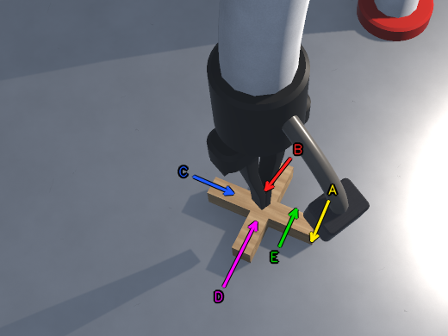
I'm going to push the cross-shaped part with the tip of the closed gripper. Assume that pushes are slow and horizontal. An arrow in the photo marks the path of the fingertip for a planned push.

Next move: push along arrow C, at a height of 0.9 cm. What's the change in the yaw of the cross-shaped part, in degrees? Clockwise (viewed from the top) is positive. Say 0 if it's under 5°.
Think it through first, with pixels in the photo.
The push goes from (194, 176) to (232, 193).
In the photo, it goes mostly right.
The center of mass is at (263, 210).
The push's line passes through the center of mass.
Pushing right, through the center of mass, slides it with almost no turn.
Answer: 0
